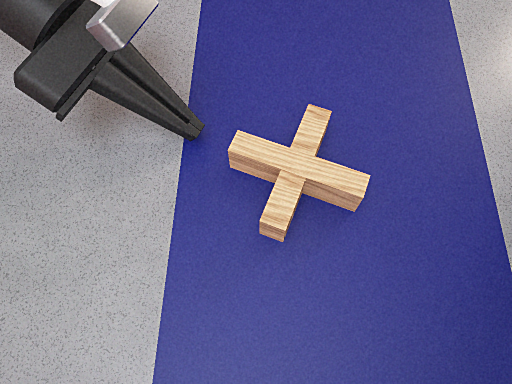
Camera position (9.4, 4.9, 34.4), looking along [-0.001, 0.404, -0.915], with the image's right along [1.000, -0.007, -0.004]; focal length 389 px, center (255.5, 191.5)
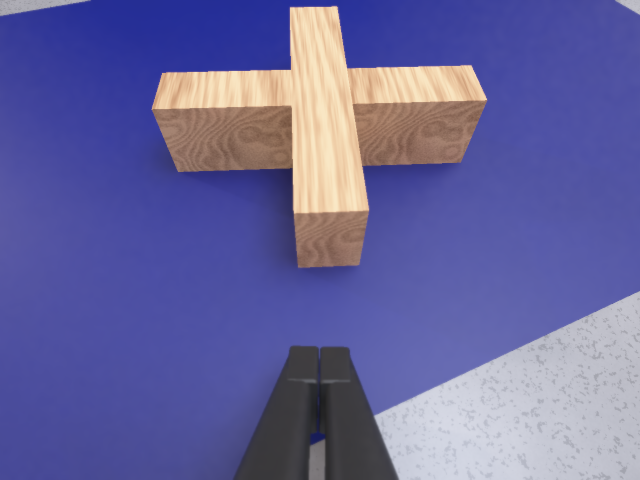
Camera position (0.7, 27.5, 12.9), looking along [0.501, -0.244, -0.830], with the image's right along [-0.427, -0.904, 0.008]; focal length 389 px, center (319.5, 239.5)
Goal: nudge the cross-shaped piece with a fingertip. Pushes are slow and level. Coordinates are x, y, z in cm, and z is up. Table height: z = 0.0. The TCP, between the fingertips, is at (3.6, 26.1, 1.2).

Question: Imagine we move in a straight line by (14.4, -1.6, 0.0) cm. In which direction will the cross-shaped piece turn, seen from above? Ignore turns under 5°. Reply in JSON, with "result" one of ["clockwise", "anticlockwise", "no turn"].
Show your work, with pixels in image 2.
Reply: The push goes from (319, 370) to (224, 86).
In image 2, it goes mostly up.
The center of mass is at (320, 120). Projected to the push's height, it's at (320, 129).
The push's line passes left of the center of mass.
Pushing up, left of the center of mass, turns it clockwise.
Answer: {"result": "clockwise"}
